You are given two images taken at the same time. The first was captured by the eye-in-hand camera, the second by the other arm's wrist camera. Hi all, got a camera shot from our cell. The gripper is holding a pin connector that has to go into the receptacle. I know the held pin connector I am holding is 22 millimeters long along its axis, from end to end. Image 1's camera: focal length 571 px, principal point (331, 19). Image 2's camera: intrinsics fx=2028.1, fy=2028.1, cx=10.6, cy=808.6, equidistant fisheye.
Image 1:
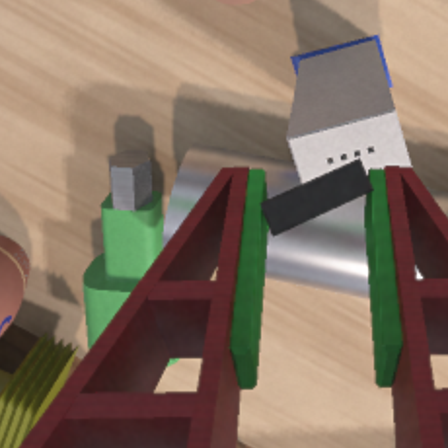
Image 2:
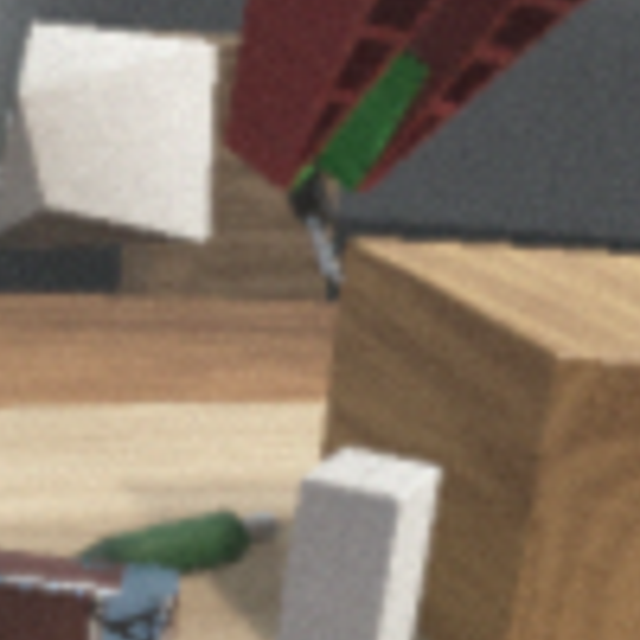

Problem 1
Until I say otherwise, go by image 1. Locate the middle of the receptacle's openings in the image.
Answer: (350, 155)
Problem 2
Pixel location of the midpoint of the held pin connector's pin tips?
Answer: (317, 193)
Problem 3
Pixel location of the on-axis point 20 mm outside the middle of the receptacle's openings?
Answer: (354, 218)
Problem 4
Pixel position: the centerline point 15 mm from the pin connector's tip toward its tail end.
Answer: (317, 195)
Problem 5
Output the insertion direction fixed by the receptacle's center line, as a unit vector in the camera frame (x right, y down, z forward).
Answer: [0.00, -0.23, 0.97]
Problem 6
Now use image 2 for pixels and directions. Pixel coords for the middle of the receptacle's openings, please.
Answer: (371, 471)
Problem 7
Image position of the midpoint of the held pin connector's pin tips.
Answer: (333, 277)
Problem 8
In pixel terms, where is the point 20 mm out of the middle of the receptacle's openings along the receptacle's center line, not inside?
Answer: (395, 312)
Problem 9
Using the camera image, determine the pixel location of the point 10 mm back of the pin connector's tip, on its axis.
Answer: (309, 199)
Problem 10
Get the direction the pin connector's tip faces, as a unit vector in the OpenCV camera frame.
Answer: [0.27, 0.96, 0.05]
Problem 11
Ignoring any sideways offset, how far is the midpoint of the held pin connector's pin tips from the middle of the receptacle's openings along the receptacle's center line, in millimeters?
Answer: 23.3 mm
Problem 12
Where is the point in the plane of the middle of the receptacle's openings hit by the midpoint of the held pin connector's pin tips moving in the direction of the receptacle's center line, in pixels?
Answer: (307, 464)
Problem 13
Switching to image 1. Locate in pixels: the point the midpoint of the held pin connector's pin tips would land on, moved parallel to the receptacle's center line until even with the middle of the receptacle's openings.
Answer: (320, 124)
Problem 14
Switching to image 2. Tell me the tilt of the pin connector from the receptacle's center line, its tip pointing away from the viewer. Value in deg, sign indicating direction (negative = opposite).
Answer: -17
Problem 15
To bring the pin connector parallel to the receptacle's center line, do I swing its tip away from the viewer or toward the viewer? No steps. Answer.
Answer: away
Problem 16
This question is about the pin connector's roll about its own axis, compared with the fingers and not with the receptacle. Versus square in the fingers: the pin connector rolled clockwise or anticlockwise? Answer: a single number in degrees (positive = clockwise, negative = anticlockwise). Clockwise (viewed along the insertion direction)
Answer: -23
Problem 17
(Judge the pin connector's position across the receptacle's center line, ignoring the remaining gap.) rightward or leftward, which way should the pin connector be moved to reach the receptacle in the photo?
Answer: rightward
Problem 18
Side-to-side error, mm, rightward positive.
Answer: -7.9 mm
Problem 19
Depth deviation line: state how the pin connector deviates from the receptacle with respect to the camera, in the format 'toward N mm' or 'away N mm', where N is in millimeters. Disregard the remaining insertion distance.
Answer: toward 1.7 mm
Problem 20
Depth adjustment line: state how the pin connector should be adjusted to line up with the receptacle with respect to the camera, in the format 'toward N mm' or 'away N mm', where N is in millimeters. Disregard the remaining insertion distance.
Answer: away 1.7 mm
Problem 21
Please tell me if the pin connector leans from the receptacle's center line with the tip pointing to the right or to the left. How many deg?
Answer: 24° right
